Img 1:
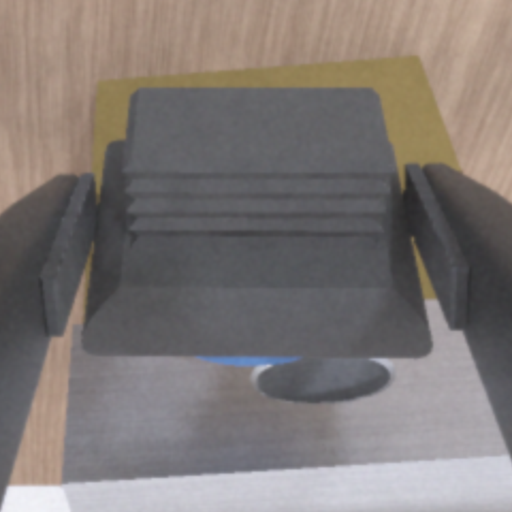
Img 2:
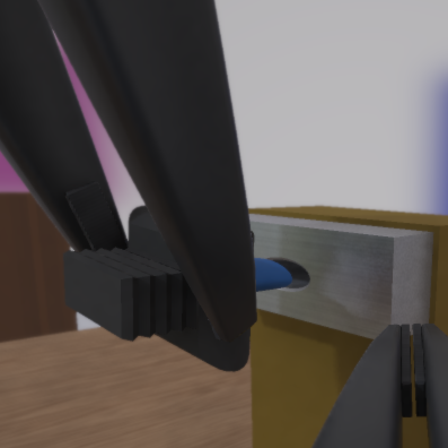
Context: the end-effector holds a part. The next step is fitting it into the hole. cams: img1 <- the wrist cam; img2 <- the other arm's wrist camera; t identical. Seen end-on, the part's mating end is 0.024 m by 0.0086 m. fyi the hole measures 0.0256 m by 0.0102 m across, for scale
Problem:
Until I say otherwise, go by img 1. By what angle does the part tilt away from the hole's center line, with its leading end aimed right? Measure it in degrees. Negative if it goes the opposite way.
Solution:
-3

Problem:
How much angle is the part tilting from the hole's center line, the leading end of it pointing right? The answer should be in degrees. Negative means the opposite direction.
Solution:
-3

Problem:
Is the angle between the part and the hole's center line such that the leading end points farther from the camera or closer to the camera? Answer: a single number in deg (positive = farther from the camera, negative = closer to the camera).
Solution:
1

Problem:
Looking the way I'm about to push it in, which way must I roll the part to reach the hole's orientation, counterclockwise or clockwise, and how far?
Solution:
Counterclockwise, 3°.

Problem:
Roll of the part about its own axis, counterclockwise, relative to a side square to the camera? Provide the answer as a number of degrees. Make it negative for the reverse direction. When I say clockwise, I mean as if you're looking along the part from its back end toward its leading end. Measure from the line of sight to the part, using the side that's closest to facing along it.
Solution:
3

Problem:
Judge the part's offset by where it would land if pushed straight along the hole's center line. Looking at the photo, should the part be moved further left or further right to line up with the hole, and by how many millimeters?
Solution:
Further right, 13.4 mm

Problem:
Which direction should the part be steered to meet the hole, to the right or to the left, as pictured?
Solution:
It should be steered to the right.

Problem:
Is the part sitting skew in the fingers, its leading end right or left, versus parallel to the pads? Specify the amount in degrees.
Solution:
Left, 3°

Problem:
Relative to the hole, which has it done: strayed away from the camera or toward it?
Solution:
toward
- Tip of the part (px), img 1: (248, 344)
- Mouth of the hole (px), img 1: (323, 375)
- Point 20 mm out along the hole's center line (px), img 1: (326, 311)
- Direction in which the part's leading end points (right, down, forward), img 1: [0.03, 0.74, 0.67]
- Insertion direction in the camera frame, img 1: [0.08, 0.76, 0.65]
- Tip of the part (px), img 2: (268, 272)
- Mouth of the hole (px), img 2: (283, 274)
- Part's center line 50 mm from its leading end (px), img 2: (105, 291)
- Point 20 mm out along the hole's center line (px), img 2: (238, 282)
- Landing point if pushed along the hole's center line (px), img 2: (311, 265)
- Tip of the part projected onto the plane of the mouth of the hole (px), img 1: (250, 404)

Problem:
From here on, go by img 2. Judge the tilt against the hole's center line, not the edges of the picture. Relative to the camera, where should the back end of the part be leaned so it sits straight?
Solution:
Toward the camera

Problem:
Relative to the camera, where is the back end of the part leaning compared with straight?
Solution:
Away from the camera
